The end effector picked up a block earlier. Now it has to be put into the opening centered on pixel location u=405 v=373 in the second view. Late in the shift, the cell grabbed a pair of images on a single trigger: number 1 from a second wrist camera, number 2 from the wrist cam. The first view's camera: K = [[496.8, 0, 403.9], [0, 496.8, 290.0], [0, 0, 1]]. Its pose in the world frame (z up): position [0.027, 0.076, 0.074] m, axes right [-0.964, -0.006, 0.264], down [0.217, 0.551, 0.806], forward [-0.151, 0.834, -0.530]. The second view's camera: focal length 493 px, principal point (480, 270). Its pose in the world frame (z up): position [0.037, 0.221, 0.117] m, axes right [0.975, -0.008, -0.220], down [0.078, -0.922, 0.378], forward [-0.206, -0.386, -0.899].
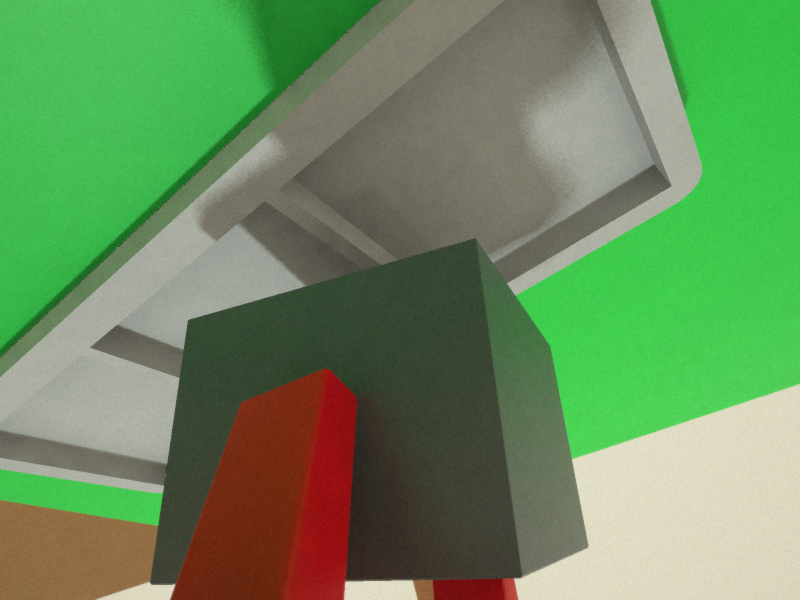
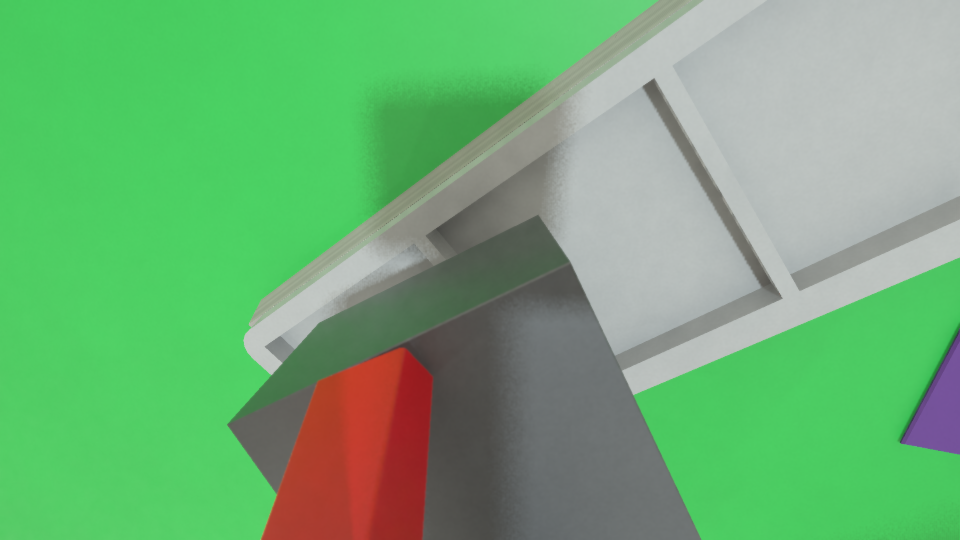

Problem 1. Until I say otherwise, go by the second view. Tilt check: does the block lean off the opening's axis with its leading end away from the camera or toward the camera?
Away

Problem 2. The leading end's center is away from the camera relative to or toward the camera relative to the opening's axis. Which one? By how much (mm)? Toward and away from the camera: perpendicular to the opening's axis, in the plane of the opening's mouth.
Toward, 23.7 mm

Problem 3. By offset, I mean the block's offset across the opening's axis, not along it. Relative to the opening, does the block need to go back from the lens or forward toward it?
Back from the lens, 23.7 mm.

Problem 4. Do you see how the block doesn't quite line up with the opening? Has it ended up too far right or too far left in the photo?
It's ended up too far right.

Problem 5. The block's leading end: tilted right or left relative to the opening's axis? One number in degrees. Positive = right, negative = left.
-3

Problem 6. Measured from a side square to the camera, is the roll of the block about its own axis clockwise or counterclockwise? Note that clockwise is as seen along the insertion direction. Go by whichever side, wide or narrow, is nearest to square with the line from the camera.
Counterclockwise

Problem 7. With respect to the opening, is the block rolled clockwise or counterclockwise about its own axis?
Clockwise

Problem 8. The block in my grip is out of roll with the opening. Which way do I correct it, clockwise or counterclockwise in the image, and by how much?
Counterclockwise, by 10°.
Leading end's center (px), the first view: (391, 333)
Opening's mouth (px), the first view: (493, 187)
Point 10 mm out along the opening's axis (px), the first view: (509, 222)
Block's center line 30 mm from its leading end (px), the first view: (398, 505)
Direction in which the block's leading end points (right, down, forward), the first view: [-0.05, -0.90, 0.43]
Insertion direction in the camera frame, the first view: [-0.18, -0.75, 0.63]
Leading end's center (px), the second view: (481, 371)
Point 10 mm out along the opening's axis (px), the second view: (395, 400)
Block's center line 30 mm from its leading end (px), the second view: (479, 459)
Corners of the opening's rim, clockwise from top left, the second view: (264, 346), (414, 243), (551, 402), (399, 470)
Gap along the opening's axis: 17.2 mm
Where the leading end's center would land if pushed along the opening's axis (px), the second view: (490, 325)
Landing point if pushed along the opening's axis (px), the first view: (377, 268)
